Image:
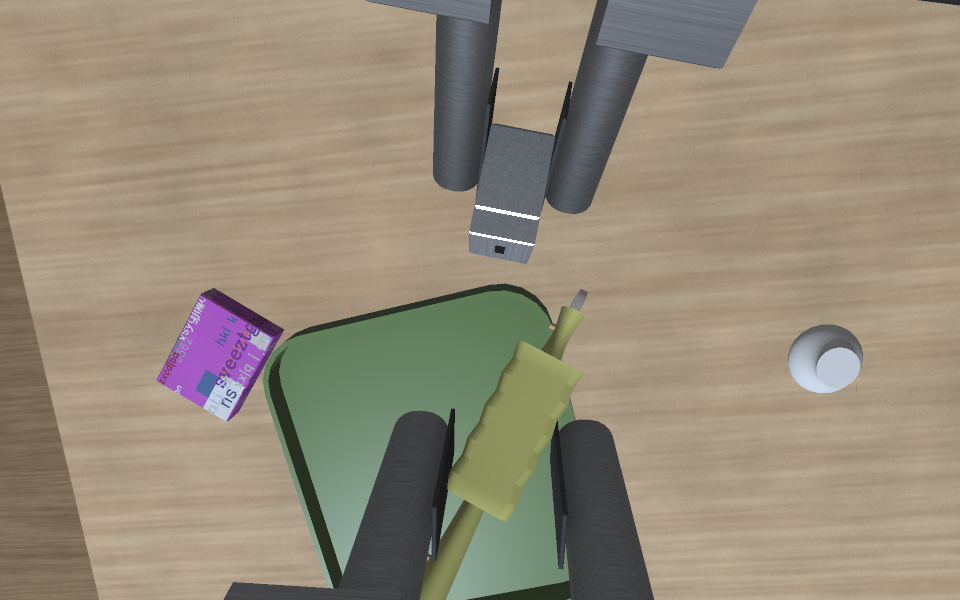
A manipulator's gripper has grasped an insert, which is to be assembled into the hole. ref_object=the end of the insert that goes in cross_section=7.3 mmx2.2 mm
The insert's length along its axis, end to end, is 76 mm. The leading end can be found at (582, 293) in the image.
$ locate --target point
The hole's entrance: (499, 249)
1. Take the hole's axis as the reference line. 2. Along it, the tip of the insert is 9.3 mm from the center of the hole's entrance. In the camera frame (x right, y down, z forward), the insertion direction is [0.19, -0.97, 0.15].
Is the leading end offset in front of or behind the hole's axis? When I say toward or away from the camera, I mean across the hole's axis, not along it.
in front
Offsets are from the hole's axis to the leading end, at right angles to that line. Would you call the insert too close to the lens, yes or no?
Yes
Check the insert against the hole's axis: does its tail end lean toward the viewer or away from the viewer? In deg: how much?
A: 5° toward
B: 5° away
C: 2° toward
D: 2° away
C
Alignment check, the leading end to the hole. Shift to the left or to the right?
left
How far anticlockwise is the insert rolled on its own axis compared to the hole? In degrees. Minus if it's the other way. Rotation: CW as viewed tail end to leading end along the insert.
3
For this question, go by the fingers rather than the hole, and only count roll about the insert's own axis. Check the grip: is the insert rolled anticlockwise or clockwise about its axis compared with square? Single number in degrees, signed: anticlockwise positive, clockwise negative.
-1
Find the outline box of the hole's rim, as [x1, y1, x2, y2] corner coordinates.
[494, 245, 505, 254]
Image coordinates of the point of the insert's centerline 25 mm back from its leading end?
(530, 395)
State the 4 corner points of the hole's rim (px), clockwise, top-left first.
(495, 245), (505, 247), (503, 254), (494, 252)
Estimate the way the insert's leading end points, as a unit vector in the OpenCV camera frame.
[0.47, -0.87, 0.16]
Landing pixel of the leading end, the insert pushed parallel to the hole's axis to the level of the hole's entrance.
(590, 251)
